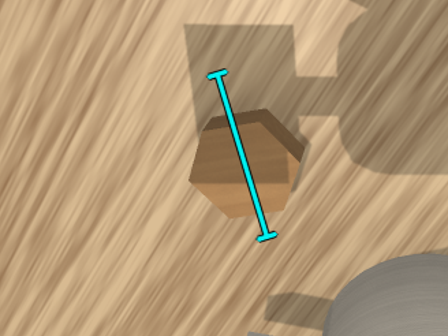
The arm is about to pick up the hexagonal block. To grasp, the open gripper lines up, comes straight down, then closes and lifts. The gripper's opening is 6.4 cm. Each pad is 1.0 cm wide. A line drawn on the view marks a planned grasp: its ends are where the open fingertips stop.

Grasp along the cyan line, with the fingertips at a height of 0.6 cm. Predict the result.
It's held firmly, and lifts cleanly.
